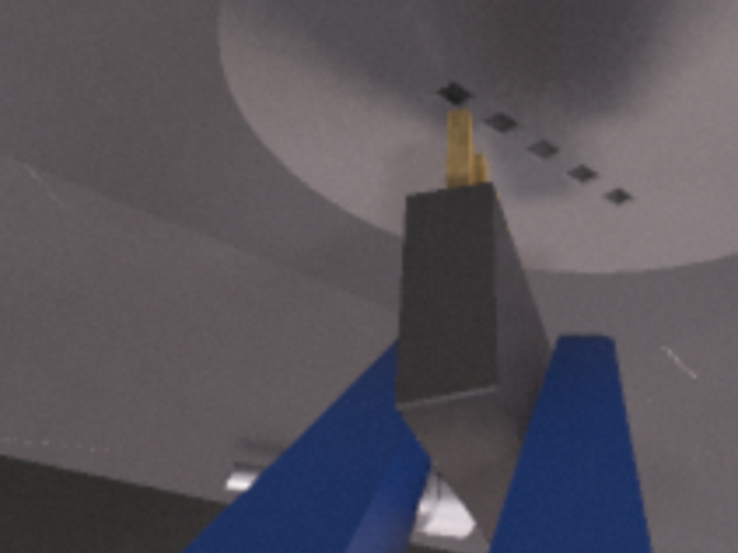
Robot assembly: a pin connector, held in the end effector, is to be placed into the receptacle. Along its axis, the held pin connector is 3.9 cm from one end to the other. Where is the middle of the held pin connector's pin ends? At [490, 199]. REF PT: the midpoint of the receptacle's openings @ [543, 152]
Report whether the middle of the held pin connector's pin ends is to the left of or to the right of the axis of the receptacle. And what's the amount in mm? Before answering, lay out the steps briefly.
Leading end at [490, 199], receptacle at [543, 152]
Gap along the axis ≈ 9.5 mm
Pushed straight in, it lands at [496, 141]
Its miss has a component of 47.0 px to the left
Scale that way ≈ 7.31 px/mm
Offset = 47.0 / 7.31 = 6.4 mm
Answer: Left, 6.4 mm

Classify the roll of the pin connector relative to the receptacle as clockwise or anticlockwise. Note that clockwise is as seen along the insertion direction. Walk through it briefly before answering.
Across its leading end, its midline runs from [480, 200] to [499, 197]
Matched to the receptacle, that would run from [483, 203] to [496, 194]
So it's rolled about 35° clockwise
Answer: Clockwise

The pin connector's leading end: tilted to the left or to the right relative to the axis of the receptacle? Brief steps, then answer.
Leading end at [490, 199]
30 mm back along its center line: [495, 406]
If it were straight, that would be at [463, 421]
The difference has a component of 30.5 px to the right
At about 9.2 px/mm, that's 30.5 / 9.2 = 3.3 mm
Its back end leans asin(3.3 / 30) = 6° that way, so its leading end points to the left
Answer: Left

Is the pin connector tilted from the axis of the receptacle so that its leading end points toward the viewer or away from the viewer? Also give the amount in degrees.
Away, 7°

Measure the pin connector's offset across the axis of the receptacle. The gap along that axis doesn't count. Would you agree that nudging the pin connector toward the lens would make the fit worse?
Yes

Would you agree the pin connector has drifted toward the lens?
Yes
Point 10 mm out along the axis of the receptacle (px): [538, 211]
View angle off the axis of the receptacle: 54°
